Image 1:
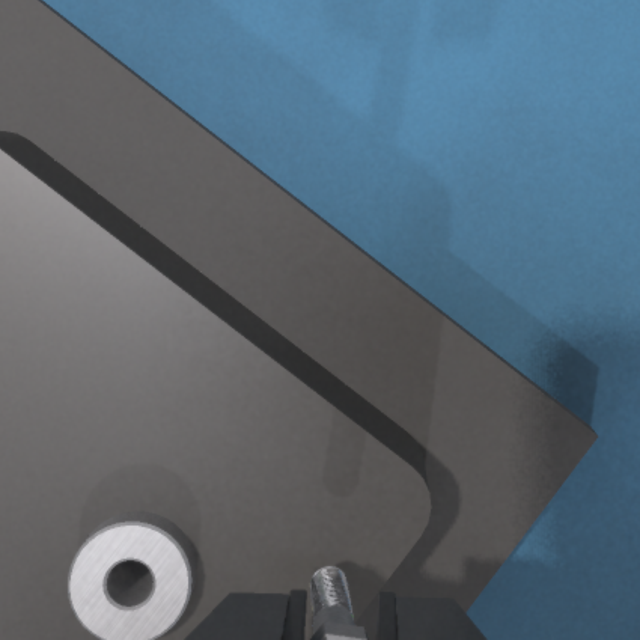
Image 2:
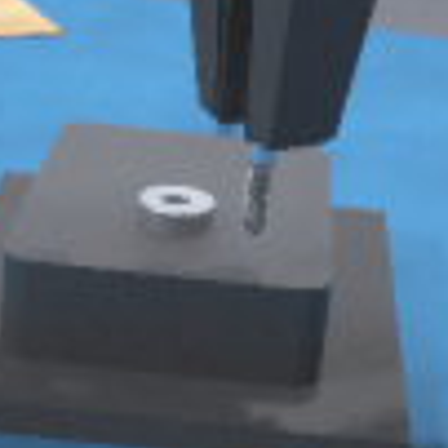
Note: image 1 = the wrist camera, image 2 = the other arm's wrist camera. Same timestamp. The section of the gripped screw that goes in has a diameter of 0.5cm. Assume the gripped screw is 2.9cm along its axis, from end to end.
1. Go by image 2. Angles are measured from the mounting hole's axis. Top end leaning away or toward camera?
toward

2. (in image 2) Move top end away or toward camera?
away

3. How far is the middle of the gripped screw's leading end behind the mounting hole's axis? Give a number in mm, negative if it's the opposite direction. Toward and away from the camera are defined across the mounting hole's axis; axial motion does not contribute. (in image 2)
-20.7

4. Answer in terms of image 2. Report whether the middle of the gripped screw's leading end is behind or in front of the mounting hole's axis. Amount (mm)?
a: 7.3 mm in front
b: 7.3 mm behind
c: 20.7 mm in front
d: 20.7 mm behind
c

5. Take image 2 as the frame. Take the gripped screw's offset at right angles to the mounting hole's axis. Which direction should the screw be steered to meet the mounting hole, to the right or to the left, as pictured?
It should be steered to the left.

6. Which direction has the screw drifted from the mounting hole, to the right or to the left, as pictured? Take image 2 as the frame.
It has drifted to the right.
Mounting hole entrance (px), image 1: [129, 584]
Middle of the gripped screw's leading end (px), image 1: [328, 584]
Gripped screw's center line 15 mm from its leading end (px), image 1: [333, 626]
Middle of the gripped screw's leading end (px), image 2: [252, 229]
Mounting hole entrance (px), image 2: [177, 199]
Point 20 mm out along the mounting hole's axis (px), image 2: [184, 107]
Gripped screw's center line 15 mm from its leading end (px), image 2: [263, 159]
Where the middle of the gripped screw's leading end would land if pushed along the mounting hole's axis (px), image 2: [250, 244]
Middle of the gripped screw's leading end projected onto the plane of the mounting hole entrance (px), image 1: [329, 576]

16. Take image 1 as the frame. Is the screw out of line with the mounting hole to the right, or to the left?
right

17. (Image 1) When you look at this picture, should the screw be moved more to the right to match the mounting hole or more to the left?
left
